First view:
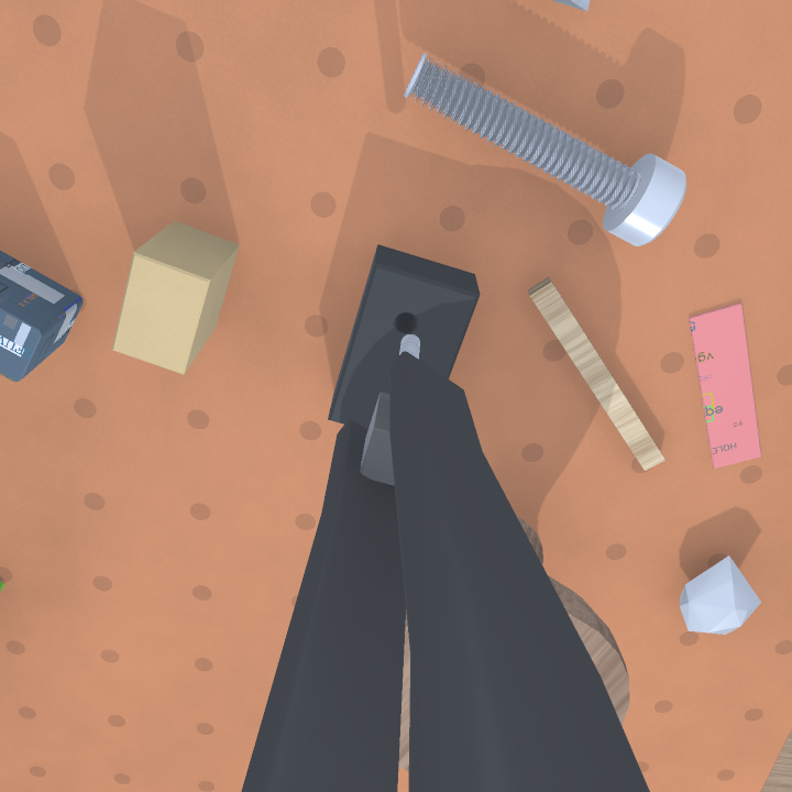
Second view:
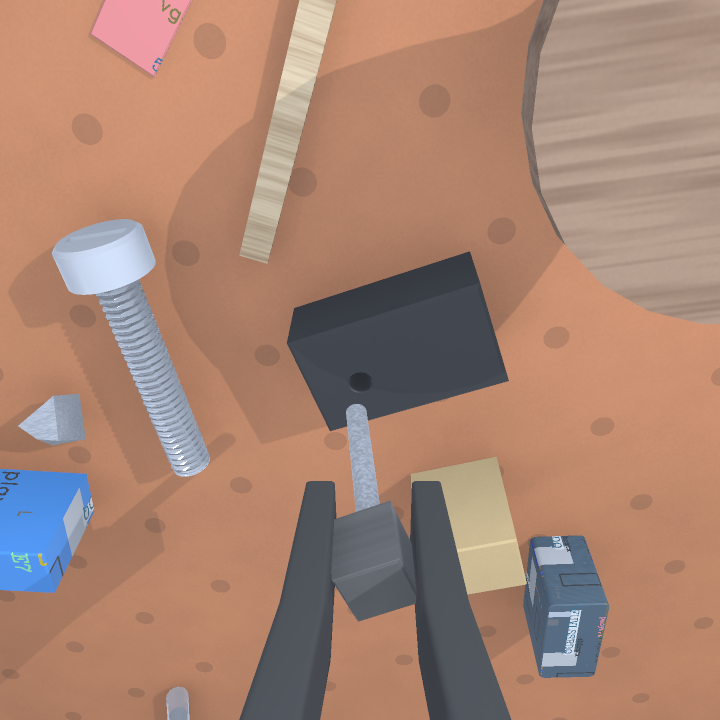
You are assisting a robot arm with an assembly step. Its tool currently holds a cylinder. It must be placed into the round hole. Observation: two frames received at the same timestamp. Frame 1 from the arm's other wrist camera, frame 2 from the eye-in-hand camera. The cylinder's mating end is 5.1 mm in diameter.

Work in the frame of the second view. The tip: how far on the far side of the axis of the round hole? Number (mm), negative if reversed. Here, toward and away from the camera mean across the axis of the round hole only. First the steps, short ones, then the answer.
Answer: The second view: tip at [356, 412], round hole at [360, 382]
The first view: tip at [410, 342], round hole at [405, 323]
Let g be the gap along the axis, d the offset away from the second view's camera, and s the offset to the right in the second view
s ≈ -0.9 mm
In the second view it looks 7.4 mm out along the axis: 0.56 g + 0.83 d = 7.4
In the first view it looks 5.1 mm out along the axis: 0.35 g - 0.56 d + 0.75 s = 5.1
Solving: g = 14.8 mm, d = -1.1 mm
So: -1.1

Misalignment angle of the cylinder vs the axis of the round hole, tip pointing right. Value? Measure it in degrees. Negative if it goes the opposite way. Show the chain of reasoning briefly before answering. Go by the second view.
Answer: Tip at [356, 412]
50 mm back along its center line: [375, 573]
If it were straight, that would be at [351, 575]
The difference has a component of 24.2 px right
At about 5.41 px/mm, that's 24.2 / 5.41 = 4.5 mm
Its back end leans asin(4.5 / 50) = 5° that way, so its tip points left
So: -5

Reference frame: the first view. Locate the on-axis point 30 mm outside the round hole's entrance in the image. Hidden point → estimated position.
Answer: [404, 366]

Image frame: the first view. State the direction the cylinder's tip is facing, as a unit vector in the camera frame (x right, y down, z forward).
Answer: [0.07, -0.51, 0.86]

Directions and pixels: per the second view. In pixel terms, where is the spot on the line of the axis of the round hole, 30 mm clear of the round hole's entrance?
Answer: [359, 456]

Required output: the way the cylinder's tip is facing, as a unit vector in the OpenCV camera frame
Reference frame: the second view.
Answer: [-0.08, -0.53, 0.84]

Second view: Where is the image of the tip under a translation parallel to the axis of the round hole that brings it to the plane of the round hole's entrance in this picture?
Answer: [357, 379]

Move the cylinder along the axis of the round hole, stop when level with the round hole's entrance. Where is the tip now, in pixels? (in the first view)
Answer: [410, 323]

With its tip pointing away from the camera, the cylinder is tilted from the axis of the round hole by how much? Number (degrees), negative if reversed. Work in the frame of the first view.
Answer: -4
